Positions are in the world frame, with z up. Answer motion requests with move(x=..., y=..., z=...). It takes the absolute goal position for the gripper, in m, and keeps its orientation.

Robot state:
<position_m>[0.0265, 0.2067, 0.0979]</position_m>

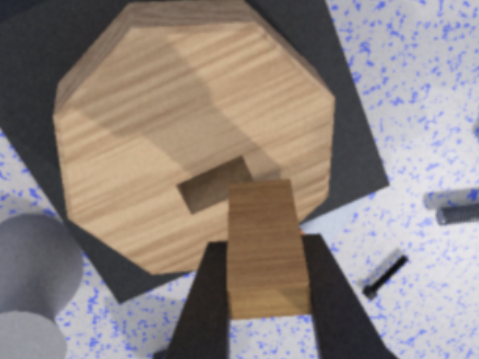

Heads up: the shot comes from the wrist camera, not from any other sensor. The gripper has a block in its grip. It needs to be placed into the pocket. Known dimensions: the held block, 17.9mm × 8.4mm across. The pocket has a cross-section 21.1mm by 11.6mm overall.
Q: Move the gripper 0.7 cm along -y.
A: move(x=0.0265, y=0.1997, z=0.0979)
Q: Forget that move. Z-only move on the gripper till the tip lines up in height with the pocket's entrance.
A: move(x=0.0265, y=0.2067, z=0.0962)
